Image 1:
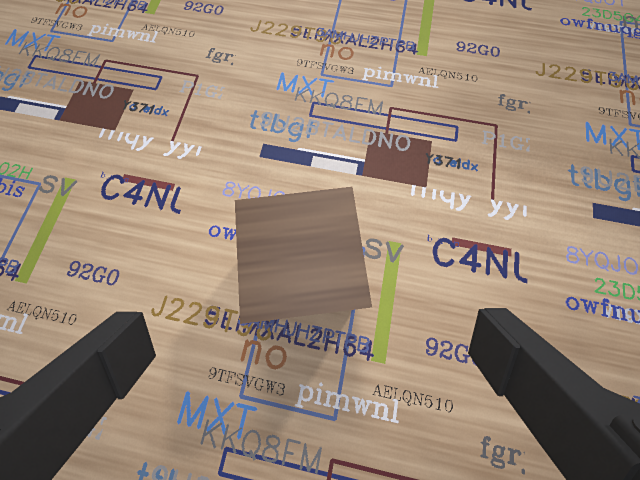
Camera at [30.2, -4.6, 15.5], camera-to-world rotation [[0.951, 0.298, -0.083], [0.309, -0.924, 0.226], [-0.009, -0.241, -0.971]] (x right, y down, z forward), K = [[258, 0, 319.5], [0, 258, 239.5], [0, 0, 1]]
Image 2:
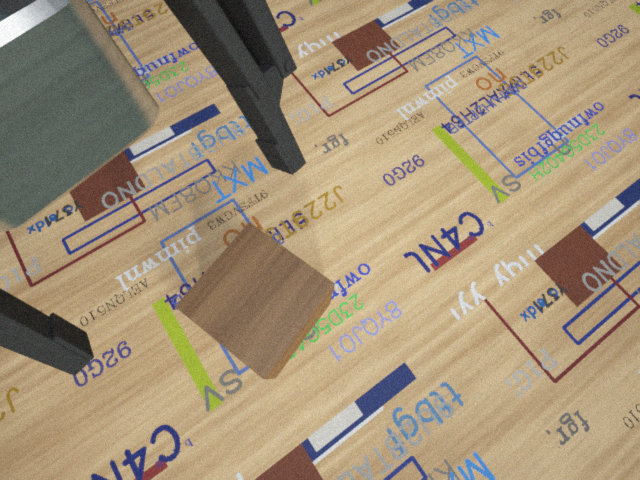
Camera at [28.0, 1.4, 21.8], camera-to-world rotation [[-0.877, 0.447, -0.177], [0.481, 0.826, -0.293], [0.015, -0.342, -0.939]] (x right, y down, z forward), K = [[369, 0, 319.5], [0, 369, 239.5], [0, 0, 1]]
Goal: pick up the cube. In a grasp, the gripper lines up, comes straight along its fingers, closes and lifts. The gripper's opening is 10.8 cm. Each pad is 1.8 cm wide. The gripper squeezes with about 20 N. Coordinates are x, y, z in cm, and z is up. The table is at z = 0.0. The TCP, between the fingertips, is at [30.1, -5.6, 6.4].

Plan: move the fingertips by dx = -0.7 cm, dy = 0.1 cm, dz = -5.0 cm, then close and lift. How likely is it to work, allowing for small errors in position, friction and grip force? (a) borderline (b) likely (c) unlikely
b

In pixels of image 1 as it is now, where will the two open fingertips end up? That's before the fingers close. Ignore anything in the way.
[200, 316] and [406, 314]
